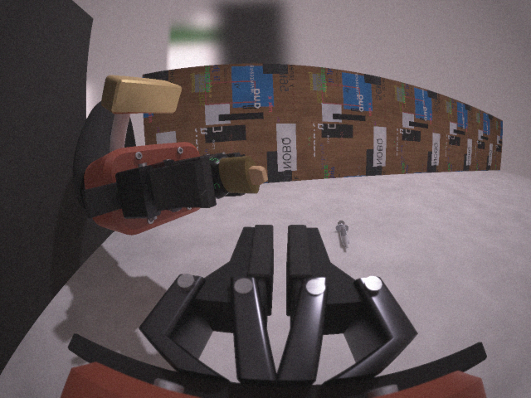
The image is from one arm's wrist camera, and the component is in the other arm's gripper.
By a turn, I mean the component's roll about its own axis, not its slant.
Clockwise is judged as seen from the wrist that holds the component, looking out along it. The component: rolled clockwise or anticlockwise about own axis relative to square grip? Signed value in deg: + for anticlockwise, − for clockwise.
-17
